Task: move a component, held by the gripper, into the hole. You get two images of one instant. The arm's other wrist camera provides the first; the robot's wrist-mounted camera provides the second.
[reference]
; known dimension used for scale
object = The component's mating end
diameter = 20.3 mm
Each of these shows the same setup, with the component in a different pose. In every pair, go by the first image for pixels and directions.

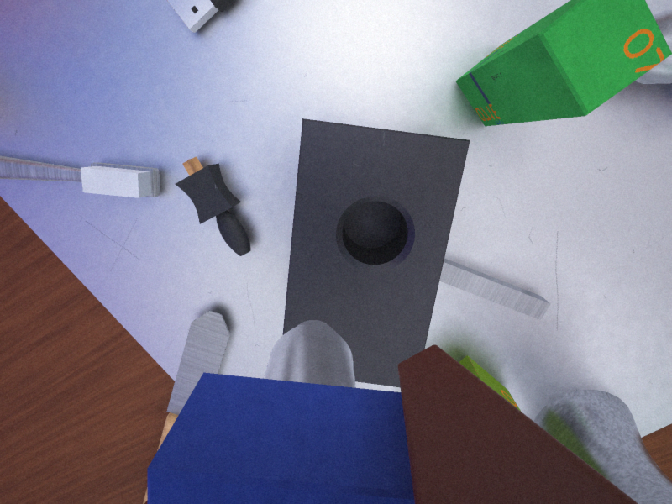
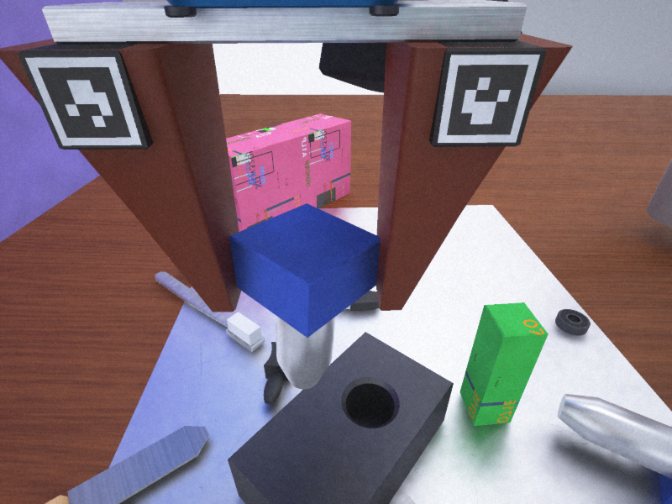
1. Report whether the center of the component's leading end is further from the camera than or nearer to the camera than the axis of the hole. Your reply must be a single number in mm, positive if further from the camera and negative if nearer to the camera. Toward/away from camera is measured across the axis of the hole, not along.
23.0

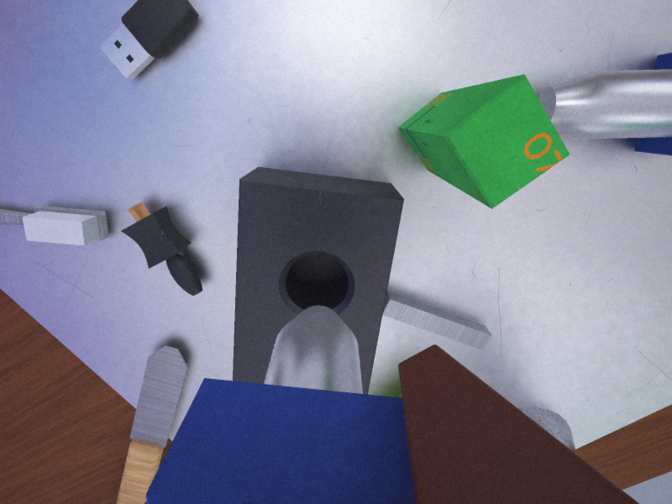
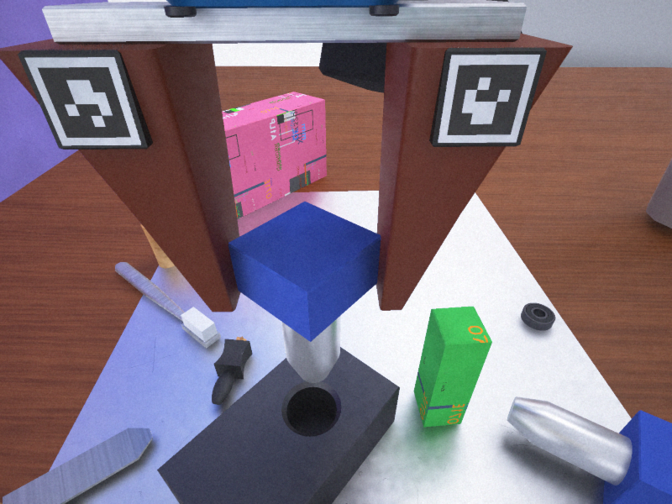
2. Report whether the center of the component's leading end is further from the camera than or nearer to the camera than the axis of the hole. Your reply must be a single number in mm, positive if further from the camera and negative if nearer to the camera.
-1.4

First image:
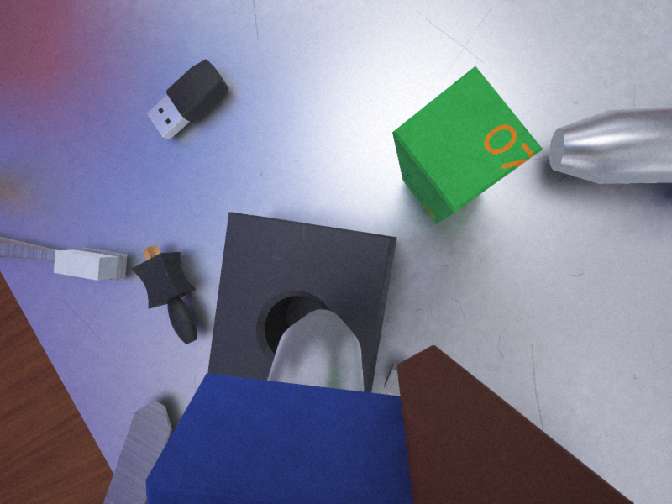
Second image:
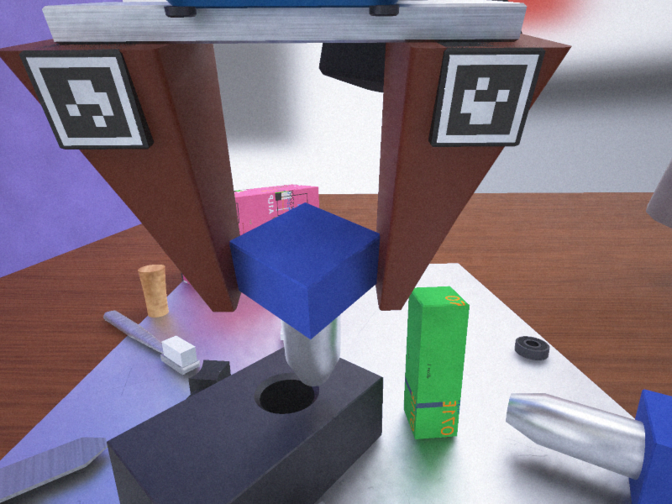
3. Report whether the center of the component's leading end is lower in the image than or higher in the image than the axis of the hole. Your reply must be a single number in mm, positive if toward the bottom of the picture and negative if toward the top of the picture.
-4.0

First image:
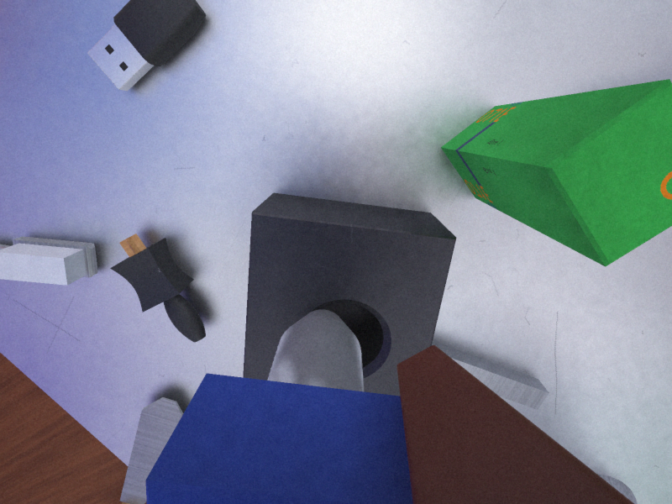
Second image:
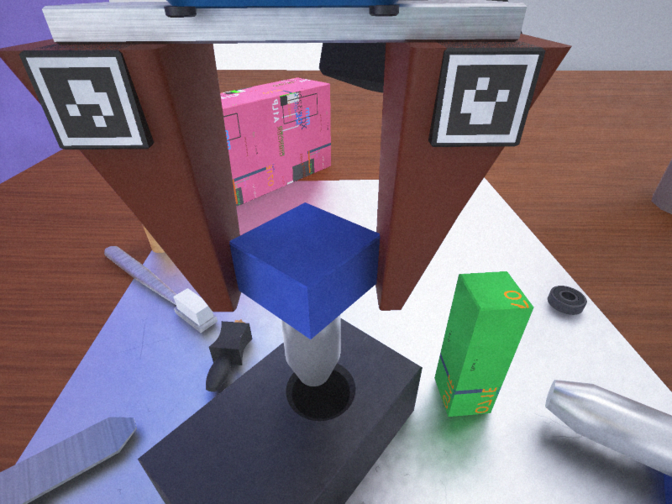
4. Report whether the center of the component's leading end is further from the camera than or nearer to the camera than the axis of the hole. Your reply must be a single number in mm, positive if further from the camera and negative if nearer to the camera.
-3.7

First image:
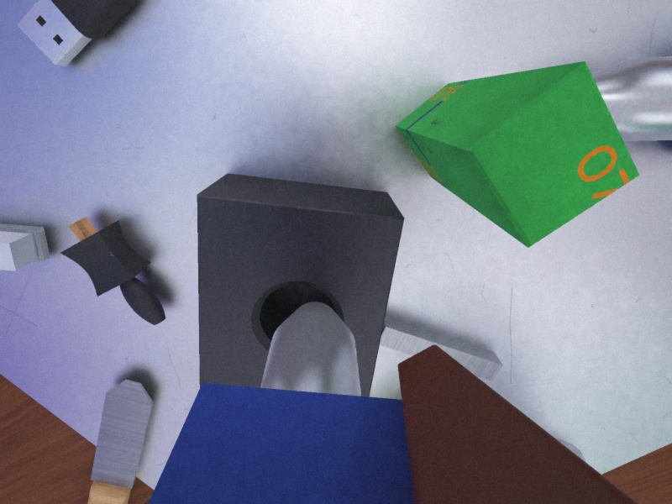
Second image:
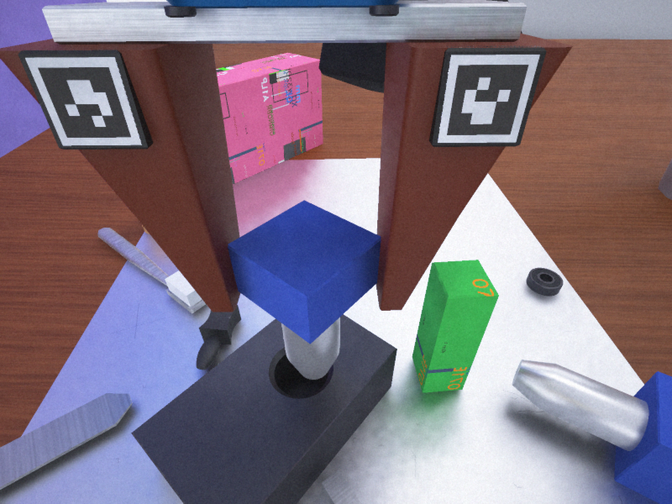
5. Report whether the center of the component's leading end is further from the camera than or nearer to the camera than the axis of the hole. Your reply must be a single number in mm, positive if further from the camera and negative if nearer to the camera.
-2.8

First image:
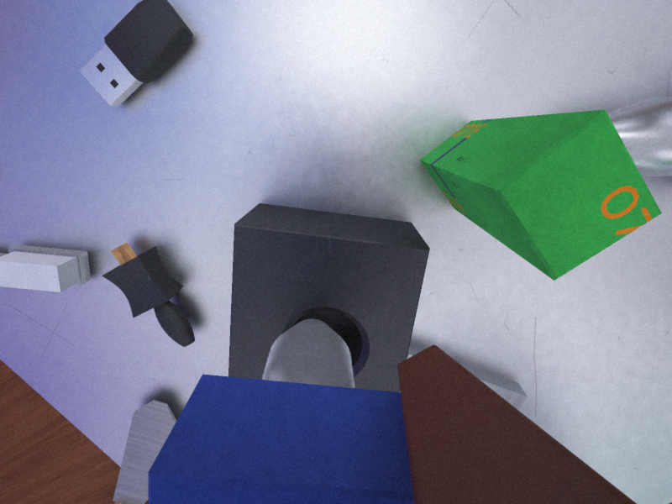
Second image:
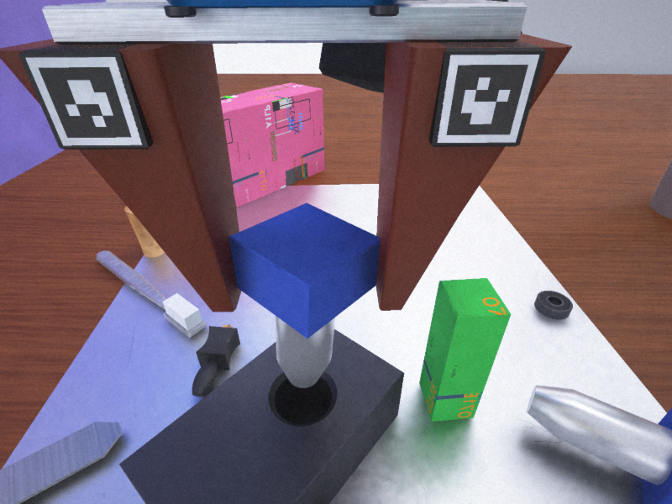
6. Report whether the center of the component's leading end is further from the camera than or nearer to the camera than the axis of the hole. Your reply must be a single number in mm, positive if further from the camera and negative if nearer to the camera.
-4.5
